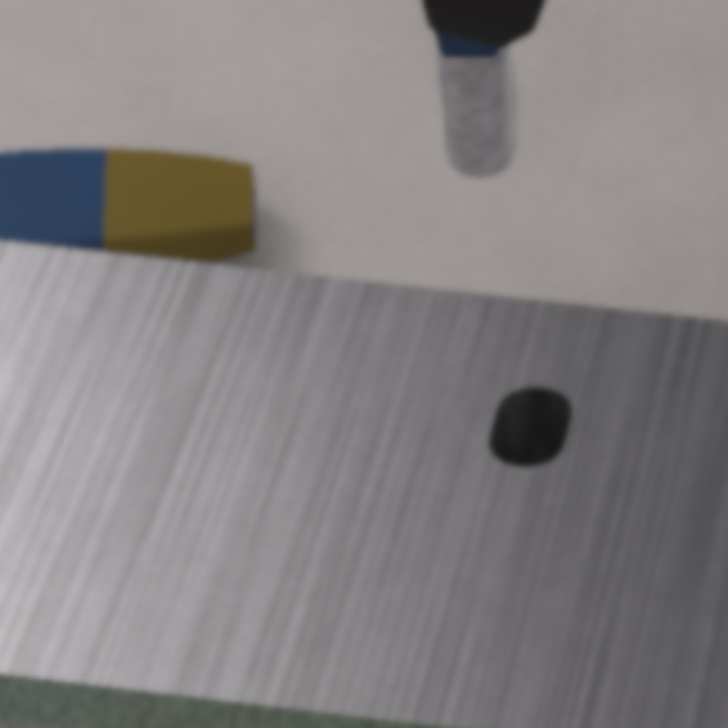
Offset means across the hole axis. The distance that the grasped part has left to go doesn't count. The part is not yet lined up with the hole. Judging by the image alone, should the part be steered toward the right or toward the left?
Toward the right
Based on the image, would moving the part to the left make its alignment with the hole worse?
Yes
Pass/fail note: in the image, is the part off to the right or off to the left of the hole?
Off to the left
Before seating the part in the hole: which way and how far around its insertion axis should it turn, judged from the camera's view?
clockwise 9°
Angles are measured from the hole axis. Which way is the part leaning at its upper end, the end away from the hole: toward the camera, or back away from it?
Toward the camera
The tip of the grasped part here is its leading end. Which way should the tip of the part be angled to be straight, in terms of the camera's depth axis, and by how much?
Toward the camera, 12°
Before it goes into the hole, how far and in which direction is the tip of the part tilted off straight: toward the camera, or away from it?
12° away from the camera
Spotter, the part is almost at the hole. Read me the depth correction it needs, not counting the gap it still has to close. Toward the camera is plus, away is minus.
-8.7 mm
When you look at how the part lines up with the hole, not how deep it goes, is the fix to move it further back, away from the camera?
Yes
